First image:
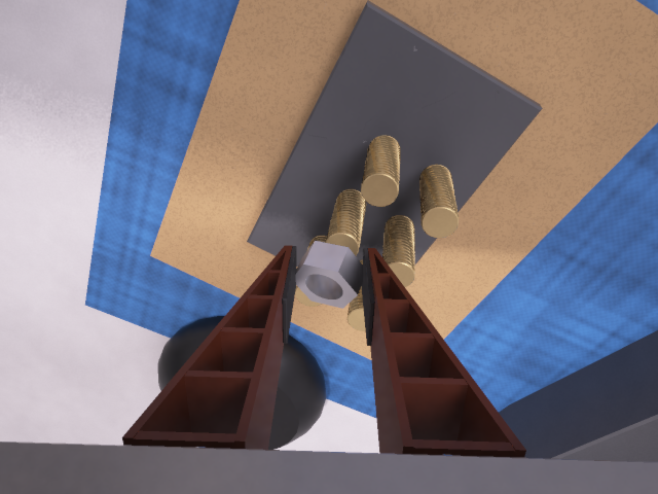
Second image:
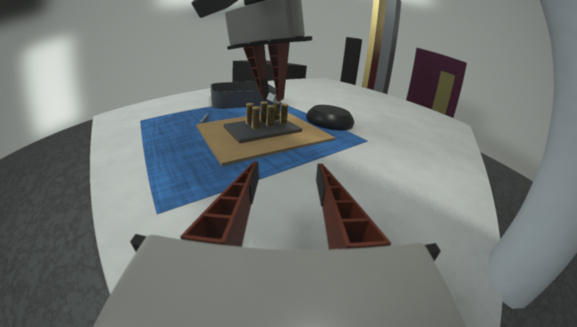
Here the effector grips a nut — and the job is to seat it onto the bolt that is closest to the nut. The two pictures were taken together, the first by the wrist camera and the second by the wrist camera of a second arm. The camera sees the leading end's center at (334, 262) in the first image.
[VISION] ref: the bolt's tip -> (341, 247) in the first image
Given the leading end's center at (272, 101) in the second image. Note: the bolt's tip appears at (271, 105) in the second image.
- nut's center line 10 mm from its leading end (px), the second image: (275, 94)
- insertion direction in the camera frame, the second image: [-0.08, 0.86, 0.50]
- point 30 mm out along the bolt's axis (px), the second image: (272, 86)

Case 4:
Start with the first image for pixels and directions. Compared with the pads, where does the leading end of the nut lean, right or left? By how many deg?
right, 18.0°
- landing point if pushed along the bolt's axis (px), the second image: (272, 105)
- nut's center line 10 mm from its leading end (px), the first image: (324, 286)
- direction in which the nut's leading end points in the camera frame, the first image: [0.33, -0.73, 0.60]

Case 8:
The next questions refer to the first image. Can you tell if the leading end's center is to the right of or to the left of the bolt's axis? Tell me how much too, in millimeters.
left, 1.3 mm

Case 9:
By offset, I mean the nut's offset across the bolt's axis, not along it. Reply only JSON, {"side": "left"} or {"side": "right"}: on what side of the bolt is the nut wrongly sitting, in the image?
{"side": "left"}

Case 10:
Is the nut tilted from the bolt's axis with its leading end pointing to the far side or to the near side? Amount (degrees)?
near side, 17.2°
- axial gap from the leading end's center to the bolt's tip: 7.5 mm
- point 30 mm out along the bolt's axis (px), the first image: (329, 306)

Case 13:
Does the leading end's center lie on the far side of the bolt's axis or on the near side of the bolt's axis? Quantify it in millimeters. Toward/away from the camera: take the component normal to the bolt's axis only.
far side, 1.3 mm

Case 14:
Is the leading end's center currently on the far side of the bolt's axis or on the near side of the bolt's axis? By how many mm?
far side, 1.3 mm
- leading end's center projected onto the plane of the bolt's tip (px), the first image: (337, 249)

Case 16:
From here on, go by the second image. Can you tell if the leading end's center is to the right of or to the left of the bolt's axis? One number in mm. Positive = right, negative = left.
1.9

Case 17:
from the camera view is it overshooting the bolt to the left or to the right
to the right
